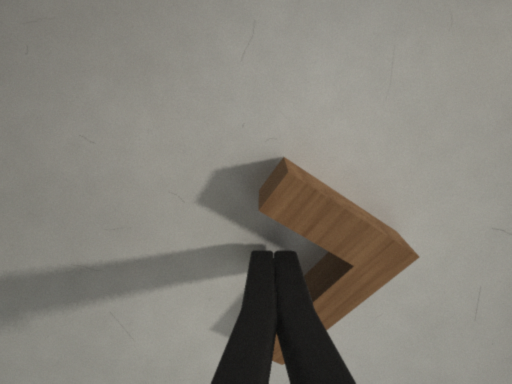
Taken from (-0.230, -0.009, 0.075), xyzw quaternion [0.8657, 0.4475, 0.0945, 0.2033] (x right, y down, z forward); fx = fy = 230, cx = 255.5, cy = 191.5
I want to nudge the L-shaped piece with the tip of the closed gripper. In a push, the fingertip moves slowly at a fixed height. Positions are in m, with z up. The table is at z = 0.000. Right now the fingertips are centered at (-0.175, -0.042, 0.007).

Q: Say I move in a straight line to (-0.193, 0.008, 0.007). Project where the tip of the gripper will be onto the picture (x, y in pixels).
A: (378, 155)

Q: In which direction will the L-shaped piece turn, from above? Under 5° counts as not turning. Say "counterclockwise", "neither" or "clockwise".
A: clockwise
